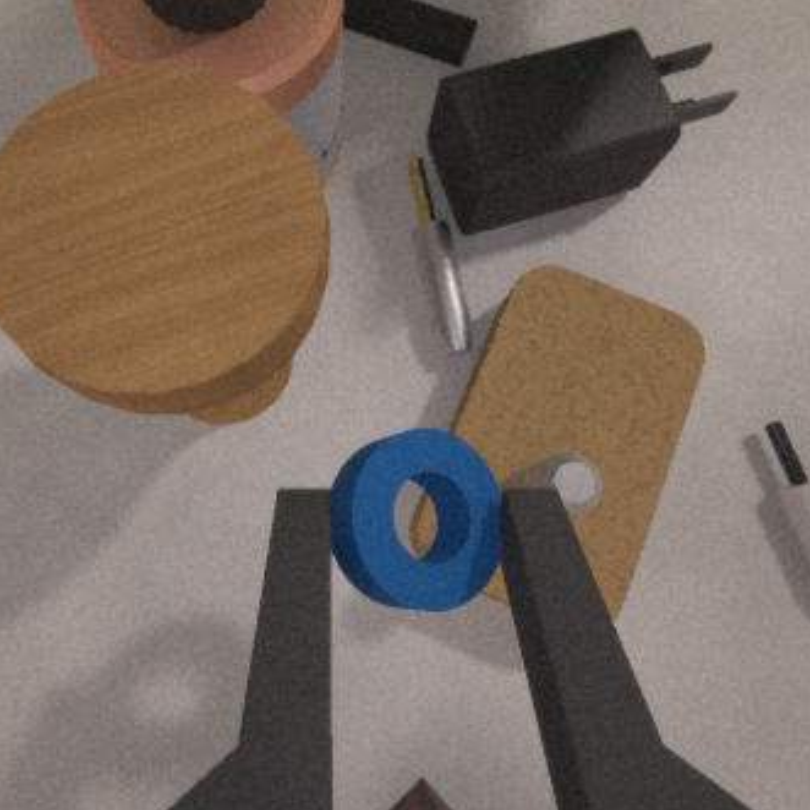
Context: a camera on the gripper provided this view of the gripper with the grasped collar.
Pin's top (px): (574, 482)
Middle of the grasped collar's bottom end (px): (401, 520)
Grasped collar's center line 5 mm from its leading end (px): (419, 518)
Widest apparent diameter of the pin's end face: 43 px
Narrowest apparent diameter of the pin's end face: 39 px
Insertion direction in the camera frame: [0.00, 0.22, 0.97]
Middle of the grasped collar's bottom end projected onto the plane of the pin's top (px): (396, 522)
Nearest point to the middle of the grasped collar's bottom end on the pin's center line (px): (592, 477)

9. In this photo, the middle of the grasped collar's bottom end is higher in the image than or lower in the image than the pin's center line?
Lower

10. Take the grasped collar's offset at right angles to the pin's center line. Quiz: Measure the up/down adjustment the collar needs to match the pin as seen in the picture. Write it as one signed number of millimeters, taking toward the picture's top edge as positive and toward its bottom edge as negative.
+6.2 mm

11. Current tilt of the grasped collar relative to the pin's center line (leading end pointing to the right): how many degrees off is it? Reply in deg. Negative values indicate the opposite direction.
-24.7

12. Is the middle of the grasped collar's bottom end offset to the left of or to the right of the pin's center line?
Left
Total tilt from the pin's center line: 24.7 degrees
